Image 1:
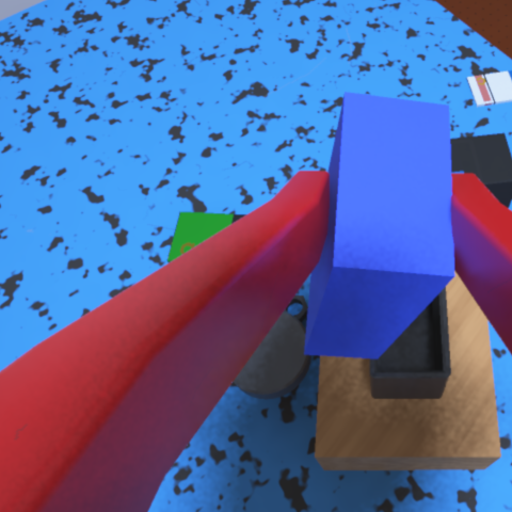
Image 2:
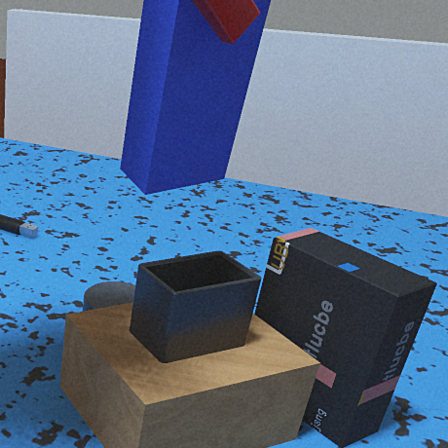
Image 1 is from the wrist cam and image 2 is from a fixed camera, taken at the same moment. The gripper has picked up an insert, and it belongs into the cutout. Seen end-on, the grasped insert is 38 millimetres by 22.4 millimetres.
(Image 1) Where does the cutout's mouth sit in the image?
[408, 316]
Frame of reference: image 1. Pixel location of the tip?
[344, 295]
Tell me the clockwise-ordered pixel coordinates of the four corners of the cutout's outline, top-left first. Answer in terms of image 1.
[377, 268], [437, 268], [443, 370], [377, 370]
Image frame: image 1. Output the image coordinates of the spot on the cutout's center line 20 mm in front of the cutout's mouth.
[411, 297]
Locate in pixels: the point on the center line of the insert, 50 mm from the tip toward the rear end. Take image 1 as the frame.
[369, 238]
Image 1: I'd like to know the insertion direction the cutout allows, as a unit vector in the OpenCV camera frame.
[0.00, 0.53, 0.85]
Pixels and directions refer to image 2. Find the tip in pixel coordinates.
[171, 173]
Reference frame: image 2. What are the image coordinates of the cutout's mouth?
[199, 270]
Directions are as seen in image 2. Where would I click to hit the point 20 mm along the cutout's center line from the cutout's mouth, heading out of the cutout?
[207, 228]
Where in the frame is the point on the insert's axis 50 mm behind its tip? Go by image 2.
[194, 59]
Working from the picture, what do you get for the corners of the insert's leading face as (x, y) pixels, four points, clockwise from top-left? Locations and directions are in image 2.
[119, 168], [195, 154], [224, 179], [145, 194]
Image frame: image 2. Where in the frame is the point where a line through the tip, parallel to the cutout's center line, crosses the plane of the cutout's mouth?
[159, 251]
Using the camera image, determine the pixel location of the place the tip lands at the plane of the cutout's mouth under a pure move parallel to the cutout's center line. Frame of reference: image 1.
[349, 332]
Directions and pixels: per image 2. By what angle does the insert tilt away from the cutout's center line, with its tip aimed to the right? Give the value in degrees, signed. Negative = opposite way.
-2
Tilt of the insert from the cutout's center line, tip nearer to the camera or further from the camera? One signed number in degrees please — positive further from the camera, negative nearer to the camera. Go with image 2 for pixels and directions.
11
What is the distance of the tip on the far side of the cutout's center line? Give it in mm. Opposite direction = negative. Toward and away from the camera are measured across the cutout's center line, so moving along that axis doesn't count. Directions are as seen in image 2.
13.8
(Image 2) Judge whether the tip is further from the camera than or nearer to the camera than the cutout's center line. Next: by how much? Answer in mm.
further, 13.8 mm
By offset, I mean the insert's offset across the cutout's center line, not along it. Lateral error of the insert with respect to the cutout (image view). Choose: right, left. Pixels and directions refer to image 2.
Left
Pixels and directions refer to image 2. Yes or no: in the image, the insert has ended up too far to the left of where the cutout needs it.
Yes
